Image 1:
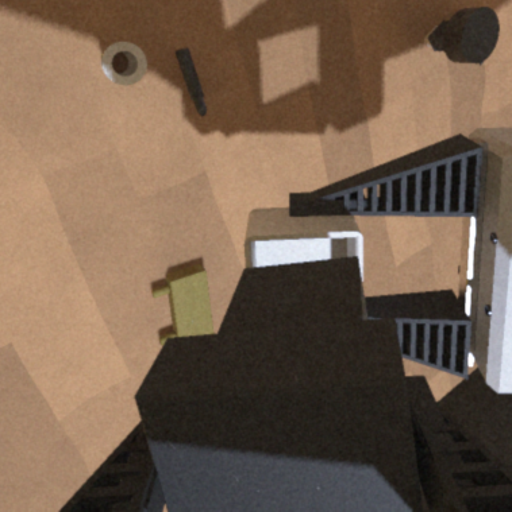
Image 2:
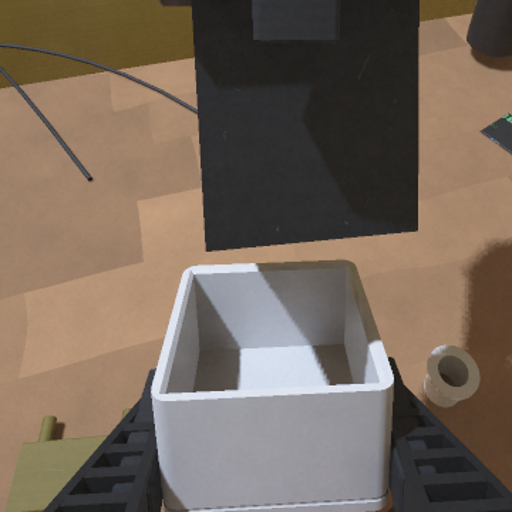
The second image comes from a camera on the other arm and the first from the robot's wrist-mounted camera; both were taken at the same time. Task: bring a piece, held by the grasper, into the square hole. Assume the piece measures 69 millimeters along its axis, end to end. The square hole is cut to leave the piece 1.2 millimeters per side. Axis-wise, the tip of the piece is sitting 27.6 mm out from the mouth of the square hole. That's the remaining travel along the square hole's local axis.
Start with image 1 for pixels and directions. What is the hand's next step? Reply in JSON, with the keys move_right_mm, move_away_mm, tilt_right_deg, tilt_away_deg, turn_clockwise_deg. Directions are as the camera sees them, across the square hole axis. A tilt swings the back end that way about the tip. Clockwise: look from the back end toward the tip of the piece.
{"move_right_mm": -0.6, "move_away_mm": 5.9, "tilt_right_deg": 8, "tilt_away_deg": 0, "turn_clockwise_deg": 8}

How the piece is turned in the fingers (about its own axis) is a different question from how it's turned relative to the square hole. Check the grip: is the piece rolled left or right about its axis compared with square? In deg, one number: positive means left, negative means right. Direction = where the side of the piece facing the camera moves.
8

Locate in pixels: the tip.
[309, 313]

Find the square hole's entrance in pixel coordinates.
[305, 287]

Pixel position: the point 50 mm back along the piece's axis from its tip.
[296, 427]

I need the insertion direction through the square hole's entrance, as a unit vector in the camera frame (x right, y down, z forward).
[-0.05, -0.23, 0.97]

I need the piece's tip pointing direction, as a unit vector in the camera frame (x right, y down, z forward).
[0.09, -0.24, 0.97]

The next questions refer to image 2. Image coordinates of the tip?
[294, 209]

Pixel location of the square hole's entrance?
[271, 316]

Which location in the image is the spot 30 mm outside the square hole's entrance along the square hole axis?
[267, 200]

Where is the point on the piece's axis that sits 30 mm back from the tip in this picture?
[290, 75]

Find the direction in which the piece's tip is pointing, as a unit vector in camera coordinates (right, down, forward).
[0.03, 0.99, 0.14]

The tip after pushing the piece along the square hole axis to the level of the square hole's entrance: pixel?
[296, 315]

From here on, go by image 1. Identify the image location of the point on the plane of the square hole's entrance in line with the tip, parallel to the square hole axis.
[305, 274]

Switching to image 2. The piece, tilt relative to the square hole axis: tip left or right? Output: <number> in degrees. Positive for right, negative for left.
1
